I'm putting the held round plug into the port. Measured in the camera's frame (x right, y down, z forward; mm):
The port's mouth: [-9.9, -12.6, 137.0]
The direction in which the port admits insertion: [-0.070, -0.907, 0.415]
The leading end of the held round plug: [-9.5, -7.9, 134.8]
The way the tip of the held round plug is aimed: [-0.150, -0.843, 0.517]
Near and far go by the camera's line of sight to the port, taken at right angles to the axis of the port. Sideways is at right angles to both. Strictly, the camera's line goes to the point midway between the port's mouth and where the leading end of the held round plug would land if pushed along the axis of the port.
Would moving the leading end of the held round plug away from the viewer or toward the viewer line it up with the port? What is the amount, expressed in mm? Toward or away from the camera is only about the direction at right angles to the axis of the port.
0 mm
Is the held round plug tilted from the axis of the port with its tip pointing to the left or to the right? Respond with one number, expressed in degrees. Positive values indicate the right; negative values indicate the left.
-4.3
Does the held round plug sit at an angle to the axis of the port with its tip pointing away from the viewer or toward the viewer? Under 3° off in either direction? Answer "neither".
Away
